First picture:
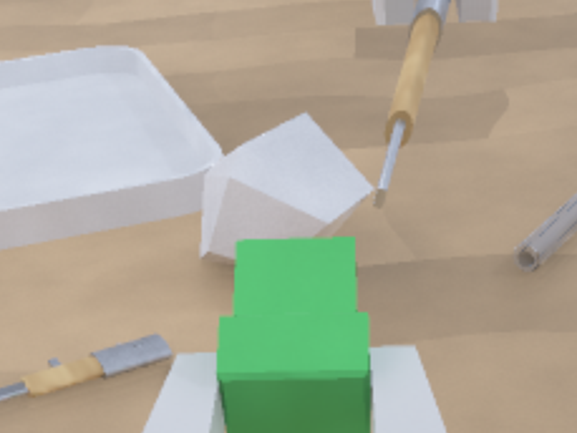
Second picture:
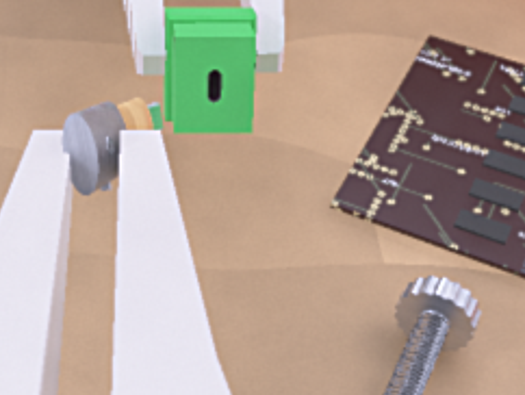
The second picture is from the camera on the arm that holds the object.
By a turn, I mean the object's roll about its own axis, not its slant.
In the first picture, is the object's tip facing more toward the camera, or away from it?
toward
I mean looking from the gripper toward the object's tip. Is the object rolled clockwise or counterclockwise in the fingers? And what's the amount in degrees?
10° counterclockwise
